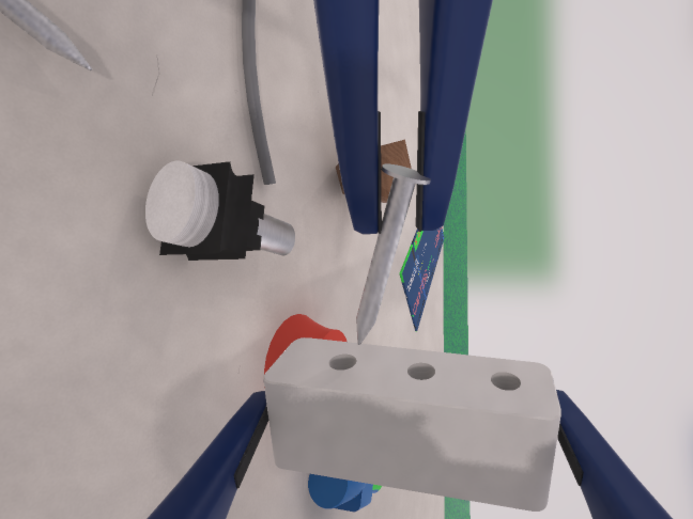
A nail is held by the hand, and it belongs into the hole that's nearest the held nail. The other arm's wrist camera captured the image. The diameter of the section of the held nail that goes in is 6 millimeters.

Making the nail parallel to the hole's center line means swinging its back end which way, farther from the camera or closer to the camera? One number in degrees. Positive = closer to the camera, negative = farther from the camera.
-6
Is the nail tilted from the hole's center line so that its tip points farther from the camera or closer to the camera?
Farther
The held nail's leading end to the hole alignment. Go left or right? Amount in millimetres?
Left, 5 mm
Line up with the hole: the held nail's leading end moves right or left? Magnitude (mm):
Left, 5 mm
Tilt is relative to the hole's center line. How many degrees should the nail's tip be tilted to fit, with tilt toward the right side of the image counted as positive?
15°
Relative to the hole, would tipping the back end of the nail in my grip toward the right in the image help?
No
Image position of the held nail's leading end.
[359, 344]
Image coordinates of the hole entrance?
[342, 361]
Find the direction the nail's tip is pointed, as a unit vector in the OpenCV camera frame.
[-0.27, 0.90, 0.35]
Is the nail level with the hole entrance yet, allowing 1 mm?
No
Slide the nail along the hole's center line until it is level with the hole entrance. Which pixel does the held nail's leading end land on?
[359, 360]
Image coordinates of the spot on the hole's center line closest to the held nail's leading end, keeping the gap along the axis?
[341, 346]
